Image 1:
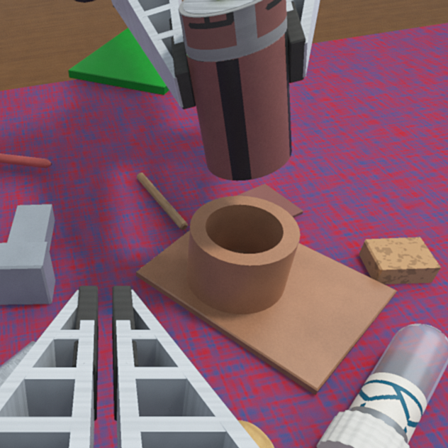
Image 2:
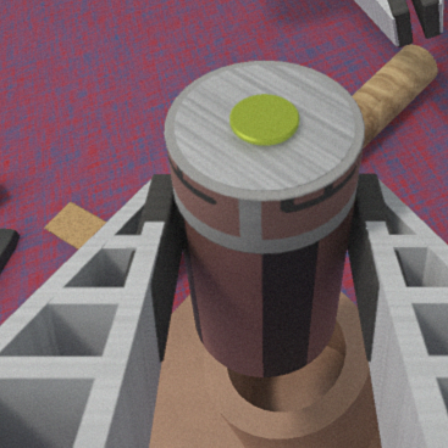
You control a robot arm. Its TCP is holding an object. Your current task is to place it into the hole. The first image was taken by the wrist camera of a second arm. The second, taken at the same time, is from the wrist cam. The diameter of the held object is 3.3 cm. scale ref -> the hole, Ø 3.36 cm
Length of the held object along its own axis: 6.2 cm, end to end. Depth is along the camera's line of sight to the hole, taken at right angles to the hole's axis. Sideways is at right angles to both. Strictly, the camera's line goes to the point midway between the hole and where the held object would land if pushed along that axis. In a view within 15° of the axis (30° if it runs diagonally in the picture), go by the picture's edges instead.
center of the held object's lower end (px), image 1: (248, 156)
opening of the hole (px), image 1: (243, 227)
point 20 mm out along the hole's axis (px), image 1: (250, 190)
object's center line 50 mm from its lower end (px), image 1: (233, 28)
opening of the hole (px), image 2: (285, 351)
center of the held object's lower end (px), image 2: (265, 310)
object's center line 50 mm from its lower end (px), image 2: (264, 166)
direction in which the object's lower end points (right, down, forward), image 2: [0.00, 0.68, 0.73]
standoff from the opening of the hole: 32.6 mm
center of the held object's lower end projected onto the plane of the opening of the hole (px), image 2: (293, 370)
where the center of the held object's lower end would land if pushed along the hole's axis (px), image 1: (237, 219)
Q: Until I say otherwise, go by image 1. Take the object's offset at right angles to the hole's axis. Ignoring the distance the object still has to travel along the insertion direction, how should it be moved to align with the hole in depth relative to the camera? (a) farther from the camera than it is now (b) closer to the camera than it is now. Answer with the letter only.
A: b
